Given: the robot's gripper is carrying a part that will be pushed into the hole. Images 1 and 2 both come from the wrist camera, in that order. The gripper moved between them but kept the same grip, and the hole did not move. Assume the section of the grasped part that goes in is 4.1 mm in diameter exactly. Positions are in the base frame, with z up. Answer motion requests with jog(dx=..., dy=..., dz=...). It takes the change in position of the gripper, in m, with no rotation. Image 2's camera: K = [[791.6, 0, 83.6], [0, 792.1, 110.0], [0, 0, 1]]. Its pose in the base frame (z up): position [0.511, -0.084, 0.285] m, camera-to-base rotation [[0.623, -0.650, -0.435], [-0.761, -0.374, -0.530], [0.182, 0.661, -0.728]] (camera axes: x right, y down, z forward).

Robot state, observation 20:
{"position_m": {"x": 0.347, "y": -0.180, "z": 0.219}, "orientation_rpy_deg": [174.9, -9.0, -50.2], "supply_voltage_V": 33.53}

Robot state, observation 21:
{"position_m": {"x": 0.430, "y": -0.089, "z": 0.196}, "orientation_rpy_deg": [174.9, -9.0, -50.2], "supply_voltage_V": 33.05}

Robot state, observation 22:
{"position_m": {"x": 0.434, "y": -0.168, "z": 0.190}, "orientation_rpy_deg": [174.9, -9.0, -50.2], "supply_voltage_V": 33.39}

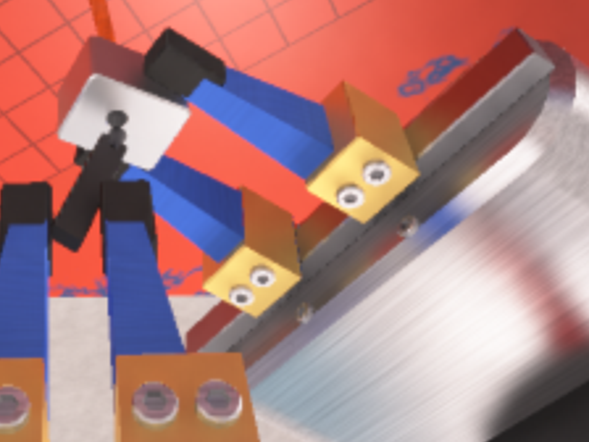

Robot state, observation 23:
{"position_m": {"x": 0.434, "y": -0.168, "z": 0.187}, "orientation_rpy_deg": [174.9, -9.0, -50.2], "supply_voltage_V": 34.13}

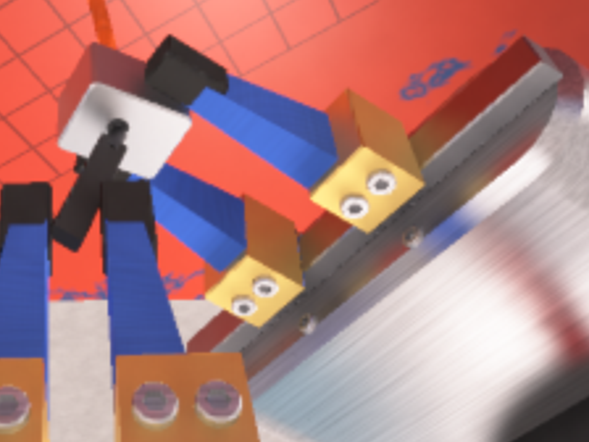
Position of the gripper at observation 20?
{"x": 0.347, "y": -0.180, "z": 0.219}
